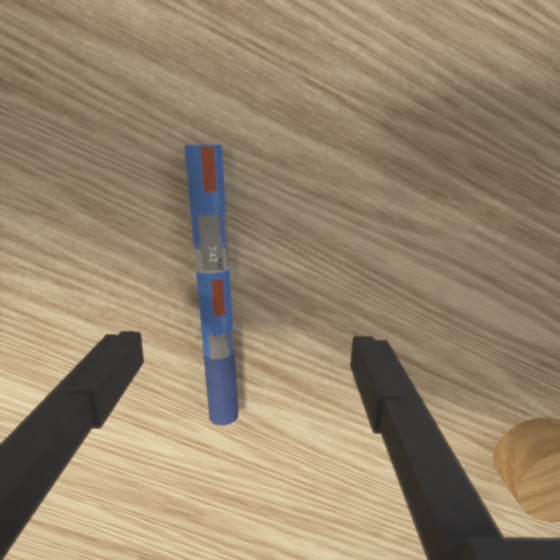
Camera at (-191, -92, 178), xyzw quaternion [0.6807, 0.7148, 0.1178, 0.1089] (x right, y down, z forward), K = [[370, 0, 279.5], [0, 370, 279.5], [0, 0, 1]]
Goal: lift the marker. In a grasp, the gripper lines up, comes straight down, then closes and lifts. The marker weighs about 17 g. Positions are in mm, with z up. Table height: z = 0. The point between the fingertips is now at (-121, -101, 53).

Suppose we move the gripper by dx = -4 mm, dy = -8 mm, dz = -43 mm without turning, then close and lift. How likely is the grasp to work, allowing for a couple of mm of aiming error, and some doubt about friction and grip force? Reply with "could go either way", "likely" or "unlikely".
could go either way

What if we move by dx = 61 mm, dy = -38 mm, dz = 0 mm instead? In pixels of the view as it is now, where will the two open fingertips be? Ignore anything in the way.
(63, 469) and (248, 472)

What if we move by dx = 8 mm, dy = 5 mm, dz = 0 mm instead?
(157, 367) and (360, 371)
